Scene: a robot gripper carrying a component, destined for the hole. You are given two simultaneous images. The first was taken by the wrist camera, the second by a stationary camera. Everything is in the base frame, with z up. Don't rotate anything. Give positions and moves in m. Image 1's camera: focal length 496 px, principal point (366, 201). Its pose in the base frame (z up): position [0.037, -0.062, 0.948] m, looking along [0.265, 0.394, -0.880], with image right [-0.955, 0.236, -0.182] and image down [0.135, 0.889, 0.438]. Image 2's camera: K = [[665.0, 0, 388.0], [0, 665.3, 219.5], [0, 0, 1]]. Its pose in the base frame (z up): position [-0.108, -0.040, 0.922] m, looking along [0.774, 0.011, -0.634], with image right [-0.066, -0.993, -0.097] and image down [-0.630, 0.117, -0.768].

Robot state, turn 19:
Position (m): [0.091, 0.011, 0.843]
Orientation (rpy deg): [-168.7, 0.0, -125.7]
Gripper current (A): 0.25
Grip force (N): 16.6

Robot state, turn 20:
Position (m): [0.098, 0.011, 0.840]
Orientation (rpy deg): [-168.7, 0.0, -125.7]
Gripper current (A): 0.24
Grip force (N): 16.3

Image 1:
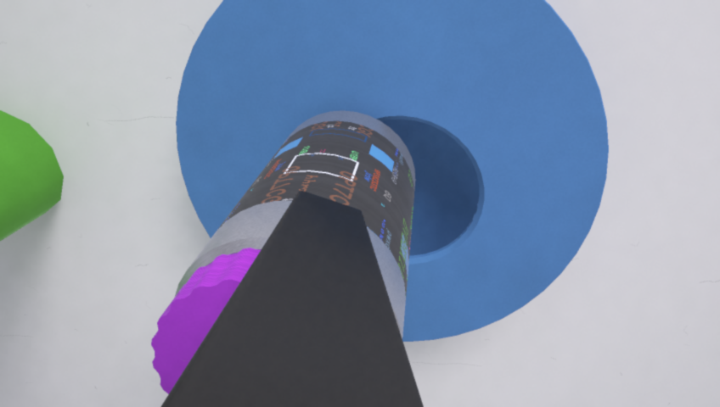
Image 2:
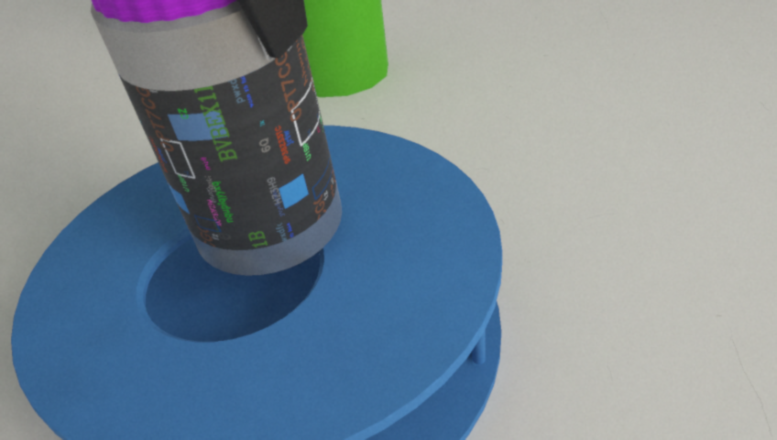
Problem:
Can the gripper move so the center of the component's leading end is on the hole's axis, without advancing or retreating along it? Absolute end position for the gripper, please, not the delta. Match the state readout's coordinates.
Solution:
[0.078, 0.025, 0.840]
